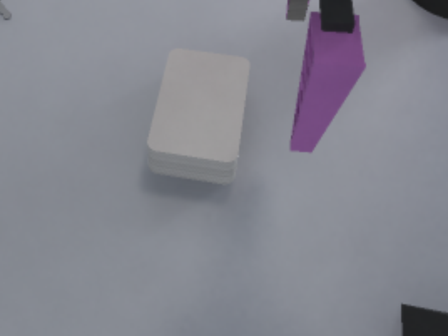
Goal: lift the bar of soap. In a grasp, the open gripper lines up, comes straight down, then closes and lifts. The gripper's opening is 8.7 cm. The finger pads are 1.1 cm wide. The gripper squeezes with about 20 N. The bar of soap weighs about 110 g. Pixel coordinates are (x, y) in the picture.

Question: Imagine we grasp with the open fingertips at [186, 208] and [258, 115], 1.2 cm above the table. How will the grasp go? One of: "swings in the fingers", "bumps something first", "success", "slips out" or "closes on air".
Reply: slips out
